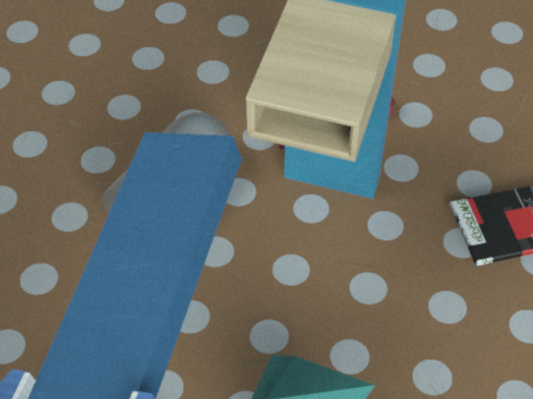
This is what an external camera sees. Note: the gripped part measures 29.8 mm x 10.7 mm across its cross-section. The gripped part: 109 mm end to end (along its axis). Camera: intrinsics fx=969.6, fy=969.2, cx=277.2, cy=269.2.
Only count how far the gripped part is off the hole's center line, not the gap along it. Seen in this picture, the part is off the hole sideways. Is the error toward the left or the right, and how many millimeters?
Toward the left, 30.1 mm
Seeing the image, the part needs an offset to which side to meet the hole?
The right
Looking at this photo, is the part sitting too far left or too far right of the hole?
It's sitting too far left.
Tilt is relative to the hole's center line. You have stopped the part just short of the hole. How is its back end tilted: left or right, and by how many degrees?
Right, 2°
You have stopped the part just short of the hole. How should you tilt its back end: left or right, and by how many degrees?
Left, 2°
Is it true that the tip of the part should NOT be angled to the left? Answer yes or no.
yes
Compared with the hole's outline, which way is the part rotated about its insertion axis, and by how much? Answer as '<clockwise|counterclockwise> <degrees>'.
counterclockwise 13
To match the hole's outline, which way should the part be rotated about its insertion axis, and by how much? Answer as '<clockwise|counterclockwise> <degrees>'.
clockwise 13
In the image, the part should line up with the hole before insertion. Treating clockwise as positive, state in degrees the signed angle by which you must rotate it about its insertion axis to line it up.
+13°
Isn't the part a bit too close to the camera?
Yes
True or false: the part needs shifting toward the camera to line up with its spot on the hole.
False
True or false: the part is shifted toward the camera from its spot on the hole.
True
